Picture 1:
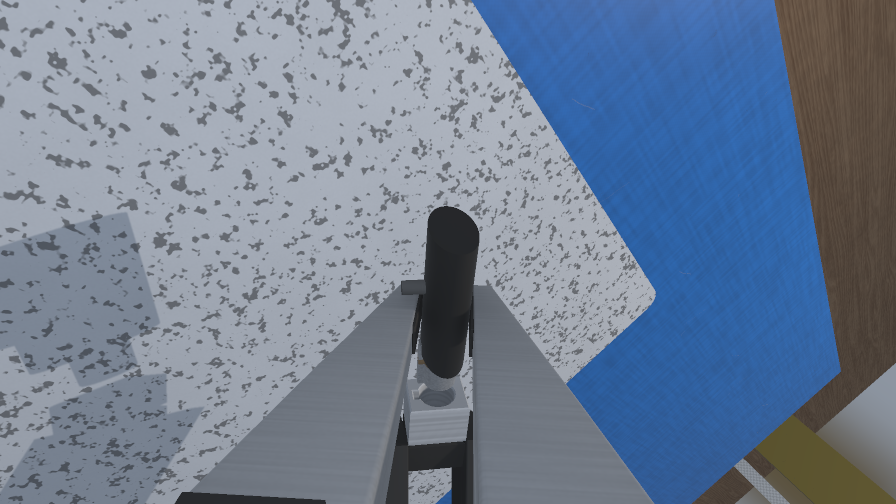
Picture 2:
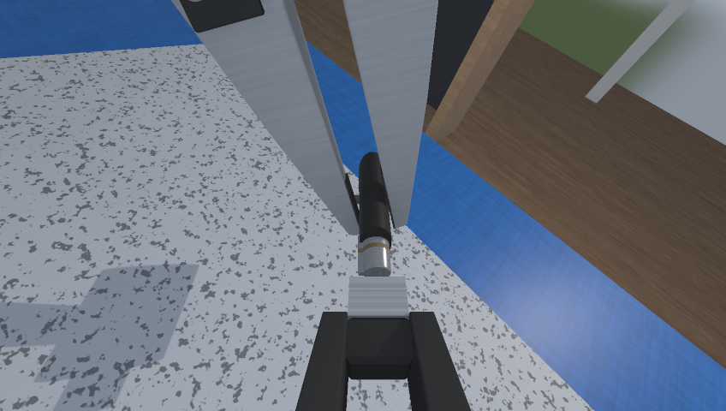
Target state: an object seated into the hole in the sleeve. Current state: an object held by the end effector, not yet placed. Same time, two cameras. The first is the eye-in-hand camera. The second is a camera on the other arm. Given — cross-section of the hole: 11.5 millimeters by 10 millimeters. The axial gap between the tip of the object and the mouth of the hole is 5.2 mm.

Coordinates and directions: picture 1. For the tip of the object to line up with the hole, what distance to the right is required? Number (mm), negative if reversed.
0
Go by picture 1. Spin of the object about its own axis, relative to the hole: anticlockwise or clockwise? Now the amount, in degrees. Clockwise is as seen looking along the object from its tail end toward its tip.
0°
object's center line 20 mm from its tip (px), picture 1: (444, 324)
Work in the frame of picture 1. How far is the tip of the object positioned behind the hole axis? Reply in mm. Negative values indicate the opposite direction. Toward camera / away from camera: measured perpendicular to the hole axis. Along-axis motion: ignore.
0
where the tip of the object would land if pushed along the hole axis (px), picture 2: (377, 288)
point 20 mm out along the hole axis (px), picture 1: (442, 335)
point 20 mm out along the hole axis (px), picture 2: (375, 238)
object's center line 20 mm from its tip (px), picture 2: (374, 224)
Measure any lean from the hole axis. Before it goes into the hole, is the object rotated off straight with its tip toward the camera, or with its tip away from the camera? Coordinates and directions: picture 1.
It's rotated with its tip away from the camera.
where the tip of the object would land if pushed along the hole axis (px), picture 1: (437, 392)
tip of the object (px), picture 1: (438, 378)
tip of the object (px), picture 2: (377, 273)
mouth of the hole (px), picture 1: (436, 393)
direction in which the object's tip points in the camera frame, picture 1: [-0.08, 0.83, 0.55]
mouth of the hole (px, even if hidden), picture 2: (376, 288)
